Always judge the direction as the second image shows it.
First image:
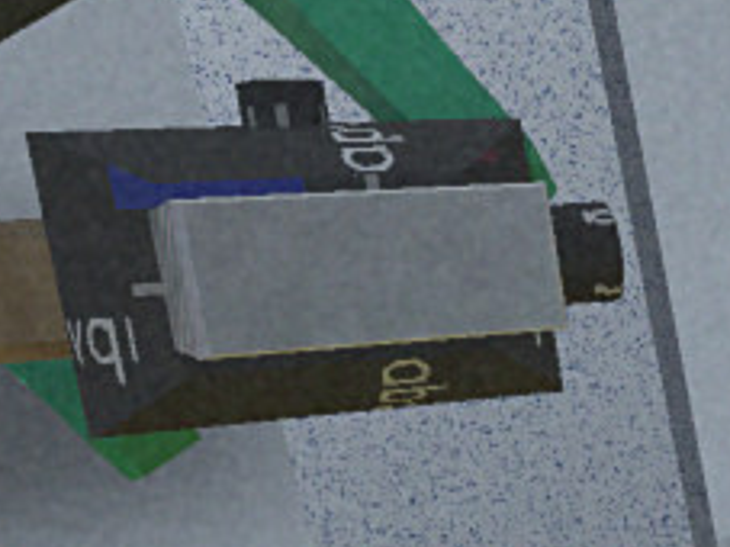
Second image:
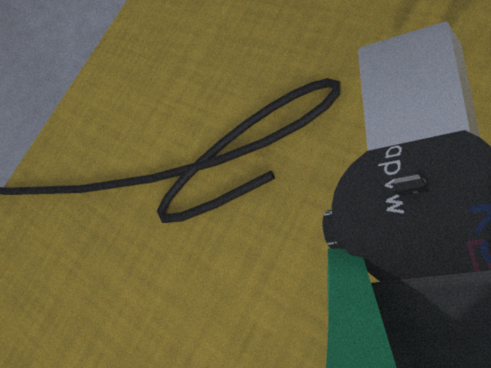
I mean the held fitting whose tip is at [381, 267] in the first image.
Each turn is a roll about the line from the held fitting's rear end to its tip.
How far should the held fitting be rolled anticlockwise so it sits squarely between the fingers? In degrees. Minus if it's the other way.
-31
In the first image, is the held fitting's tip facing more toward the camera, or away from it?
Toward
